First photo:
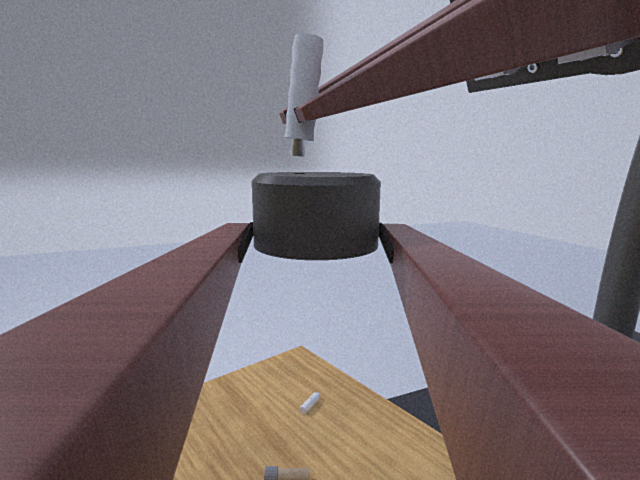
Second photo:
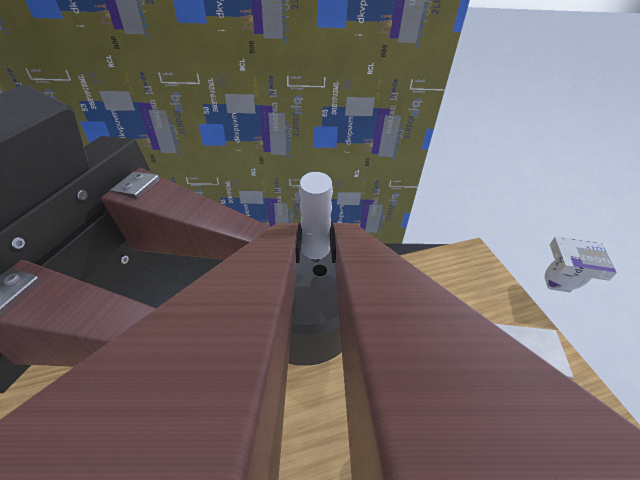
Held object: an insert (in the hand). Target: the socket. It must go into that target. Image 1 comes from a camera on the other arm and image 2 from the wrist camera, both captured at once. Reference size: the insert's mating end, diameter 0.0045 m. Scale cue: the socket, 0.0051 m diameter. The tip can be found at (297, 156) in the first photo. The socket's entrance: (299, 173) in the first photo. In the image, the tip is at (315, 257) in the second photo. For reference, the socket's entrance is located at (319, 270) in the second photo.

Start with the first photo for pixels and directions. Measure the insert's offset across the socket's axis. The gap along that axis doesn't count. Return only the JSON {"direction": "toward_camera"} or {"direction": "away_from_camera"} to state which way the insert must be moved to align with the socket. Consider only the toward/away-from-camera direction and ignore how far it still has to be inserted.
{"direction": "away_from_camera"}
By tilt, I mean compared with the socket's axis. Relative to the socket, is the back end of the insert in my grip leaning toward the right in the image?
Yes
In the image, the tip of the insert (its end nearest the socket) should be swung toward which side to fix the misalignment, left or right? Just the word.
right
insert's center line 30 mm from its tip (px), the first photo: (307, 53)
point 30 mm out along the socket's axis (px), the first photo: (298, 73)
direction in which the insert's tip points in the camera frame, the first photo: [-0.11, 0.97, 0.20]
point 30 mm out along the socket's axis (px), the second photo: (323, 203)
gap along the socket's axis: 5 mm
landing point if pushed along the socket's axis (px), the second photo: (315, 267)
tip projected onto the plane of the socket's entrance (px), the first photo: (297, 173)
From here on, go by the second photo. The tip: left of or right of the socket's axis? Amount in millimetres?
left, 2 mm
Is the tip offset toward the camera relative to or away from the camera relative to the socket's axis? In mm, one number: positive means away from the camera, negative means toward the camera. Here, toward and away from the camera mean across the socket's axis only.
+1
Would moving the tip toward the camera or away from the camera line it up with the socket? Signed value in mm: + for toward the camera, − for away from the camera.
+1
